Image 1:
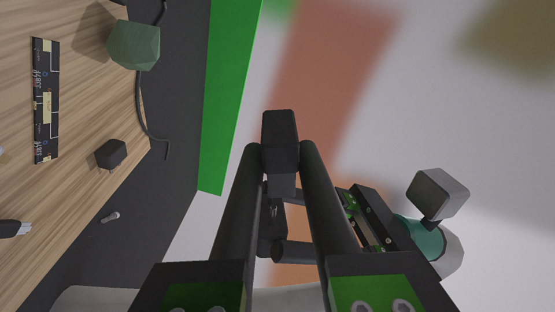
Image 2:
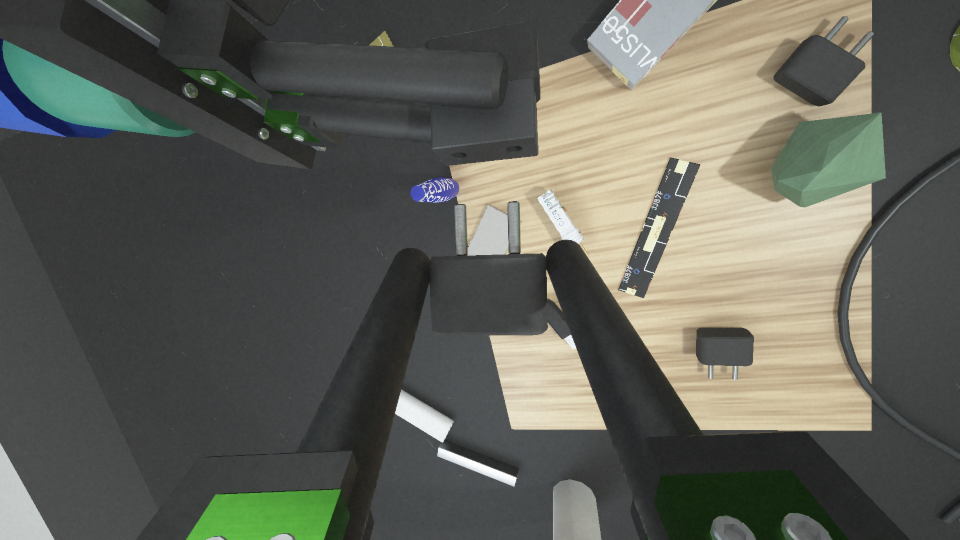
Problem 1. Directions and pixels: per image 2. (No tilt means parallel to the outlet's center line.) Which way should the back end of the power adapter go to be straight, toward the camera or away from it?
Toward the camera, by 8.6°.
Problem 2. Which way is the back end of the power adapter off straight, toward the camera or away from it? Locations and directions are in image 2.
Away from the camera, by 8.6°.
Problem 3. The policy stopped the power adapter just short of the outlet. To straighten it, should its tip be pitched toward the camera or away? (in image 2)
Its tip should be pitched away from the camera.
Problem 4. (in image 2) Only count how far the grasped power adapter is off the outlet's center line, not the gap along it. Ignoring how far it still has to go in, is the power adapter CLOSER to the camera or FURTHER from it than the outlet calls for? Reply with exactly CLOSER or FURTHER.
FURTHER
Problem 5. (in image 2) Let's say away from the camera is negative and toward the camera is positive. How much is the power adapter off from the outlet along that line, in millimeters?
-7 mm
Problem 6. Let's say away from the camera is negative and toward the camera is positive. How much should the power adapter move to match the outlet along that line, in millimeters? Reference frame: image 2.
+7 mm
